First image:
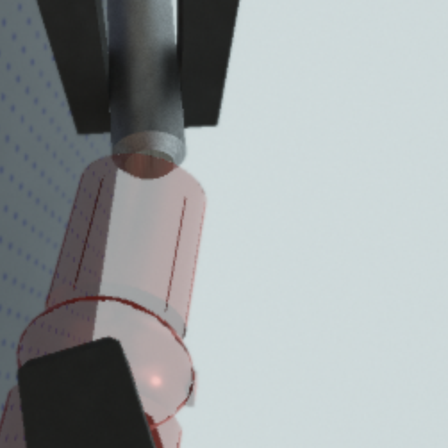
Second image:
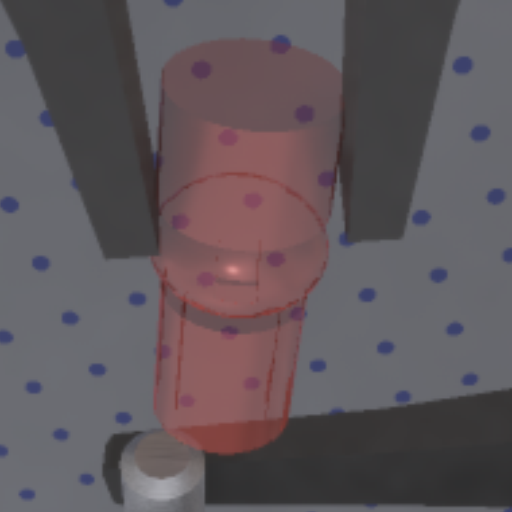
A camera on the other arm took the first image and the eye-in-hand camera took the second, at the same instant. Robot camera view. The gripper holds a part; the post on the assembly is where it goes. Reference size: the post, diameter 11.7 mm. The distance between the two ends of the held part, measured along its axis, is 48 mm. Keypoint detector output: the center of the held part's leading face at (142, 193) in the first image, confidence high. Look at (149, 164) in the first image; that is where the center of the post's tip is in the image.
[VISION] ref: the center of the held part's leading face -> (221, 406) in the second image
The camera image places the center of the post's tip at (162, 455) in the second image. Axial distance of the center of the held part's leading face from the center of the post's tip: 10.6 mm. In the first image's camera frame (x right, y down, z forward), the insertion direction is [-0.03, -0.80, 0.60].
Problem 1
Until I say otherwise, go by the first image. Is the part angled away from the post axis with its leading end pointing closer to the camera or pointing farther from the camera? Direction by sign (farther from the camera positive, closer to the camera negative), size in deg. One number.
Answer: 3
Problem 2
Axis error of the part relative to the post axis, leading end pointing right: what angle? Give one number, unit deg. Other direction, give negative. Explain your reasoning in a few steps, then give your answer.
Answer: Leading end at (142, 193)
20 mm back along its center line: (115, 320)
If it were straight, that would be at (150, 326)
The difference has a component of 34.5 px left
At about 8.03 px/mm, that's 34.5 / 8.03 = 4.3 mm
Its tail end leans asin(4.3 / 20) = 12° that way, so its leading end points right
Answer: 12
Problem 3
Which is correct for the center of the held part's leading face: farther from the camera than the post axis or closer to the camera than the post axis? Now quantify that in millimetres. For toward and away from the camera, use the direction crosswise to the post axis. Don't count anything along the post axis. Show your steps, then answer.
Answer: The first image: leading end at (142, 193), post at (149, 164)
The second image: leading end at (221, 406), post at (162, 455)
Let g be the gap along the axis, d the offset away from the first image's camera, and s the offset to the right in the first image
s ≈ -1.3 mm
In the first image it looks 3.9 mm out along the axis: 0.81 g + 0.59 d = 3.9
In the second image it looks 8.0 mm across the axis (right is positive): -0.99 d - 0.13 s = 8.0
Solving: g = 10.6 mm, d = -7.9 mm
Answer: 7.9 mm closer
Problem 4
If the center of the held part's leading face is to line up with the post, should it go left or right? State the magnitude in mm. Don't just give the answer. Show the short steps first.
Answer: Leading end at (142, 193), post at (149, 164)
Gap along the axis ≈ 10.6 mm
Pushed straight on, it lands at (139, 133)
Its miss has a component of 8.4 px left
Scale that way ≈ 6.67 px/mm
Offset = 8.4 / 6.67 = 1.3 mm
Answer: 1.3 mm right
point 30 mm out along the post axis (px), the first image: (161, 347)
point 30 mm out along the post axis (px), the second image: (156, 318)
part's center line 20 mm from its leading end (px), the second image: (234, 286)
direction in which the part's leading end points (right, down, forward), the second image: [-0.08, 0.78, 0.62]
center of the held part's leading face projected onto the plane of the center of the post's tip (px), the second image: (220, 450)
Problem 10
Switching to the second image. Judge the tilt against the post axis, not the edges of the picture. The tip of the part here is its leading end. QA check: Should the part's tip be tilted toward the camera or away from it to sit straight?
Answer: The tip should be tilted 12° away from the camera.
